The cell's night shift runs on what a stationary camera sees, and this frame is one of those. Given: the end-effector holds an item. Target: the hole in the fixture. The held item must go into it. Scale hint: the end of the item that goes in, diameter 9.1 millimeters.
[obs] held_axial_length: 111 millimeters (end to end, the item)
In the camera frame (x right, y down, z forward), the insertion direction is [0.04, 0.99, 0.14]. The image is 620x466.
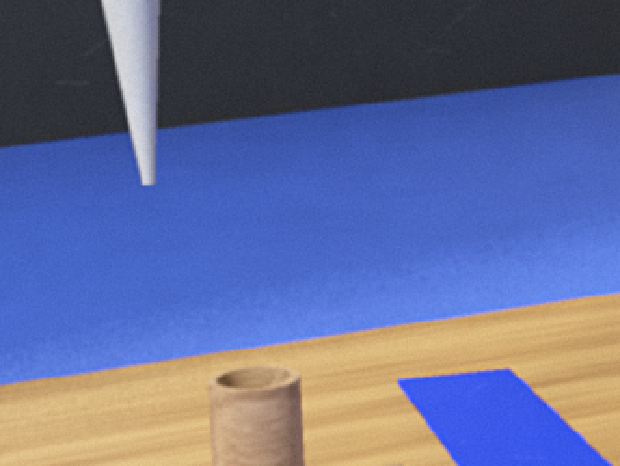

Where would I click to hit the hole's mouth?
[253, 377]
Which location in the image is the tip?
[149, 183]
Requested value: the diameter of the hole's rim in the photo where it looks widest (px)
76
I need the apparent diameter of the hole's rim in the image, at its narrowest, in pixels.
20
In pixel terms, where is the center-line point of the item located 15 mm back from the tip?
[139, 84]
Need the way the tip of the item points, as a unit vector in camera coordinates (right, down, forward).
[0.07, 0.99, 0.12]
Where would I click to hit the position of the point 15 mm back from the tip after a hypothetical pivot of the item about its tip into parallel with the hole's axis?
[142, 84]
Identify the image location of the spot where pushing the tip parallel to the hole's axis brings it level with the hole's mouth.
[161, 369]
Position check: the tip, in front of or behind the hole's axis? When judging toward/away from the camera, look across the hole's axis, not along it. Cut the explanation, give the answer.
behind
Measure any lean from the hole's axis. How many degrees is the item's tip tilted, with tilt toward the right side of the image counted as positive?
2°
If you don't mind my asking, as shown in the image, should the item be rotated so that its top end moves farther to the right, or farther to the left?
Its top end should move 2° farther to the right.
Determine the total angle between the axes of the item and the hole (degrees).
2
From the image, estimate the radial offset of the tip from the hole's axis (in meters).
0.017
